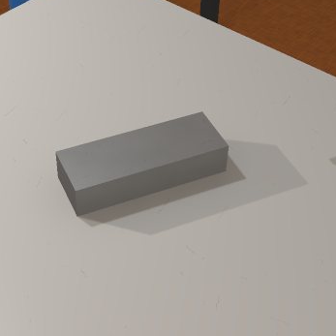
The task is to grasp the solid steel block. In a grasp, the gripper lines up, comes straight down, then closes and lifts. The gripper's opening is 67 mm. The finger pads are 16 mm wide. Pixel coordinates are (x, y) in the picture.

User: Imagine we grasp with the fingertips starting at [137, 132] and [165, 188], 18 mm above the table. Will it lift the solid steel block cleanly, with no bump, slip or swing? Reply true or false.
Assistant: true
